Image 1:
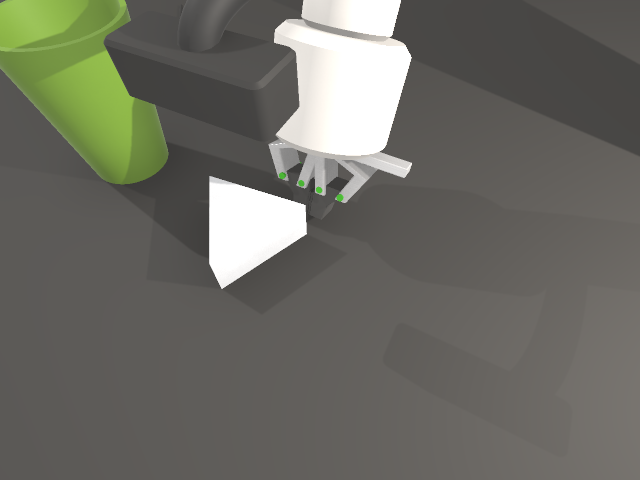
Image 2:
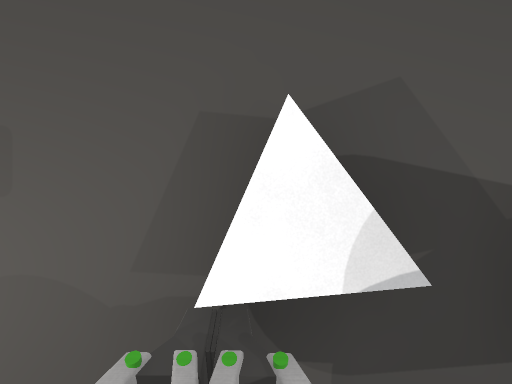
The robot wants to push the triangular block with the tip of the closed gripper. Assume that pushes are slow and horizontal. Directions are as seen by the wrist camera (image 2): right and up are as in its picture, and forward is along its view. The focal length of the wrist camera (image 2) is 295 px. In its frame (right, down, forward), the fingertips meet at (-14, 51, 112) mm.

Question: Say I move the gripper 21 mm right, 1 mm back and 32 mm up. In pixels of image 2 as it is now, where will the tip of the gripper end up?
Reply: (273, 244)

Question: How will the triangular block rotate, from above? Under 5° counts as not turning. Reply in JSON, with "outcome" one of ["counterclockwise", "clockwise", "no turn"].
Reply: {"outcome": "clockwise"}

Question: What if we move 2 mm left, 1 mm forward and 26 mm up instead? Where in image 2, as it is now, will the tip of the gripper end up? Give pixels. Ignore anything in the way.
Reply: (213, 258)

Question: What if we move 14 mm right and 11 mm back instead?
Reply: (255, 342)

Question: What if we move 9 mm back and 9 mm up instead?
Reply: (215, 313)

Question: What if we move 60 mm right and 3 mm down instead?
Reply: (376, 335)
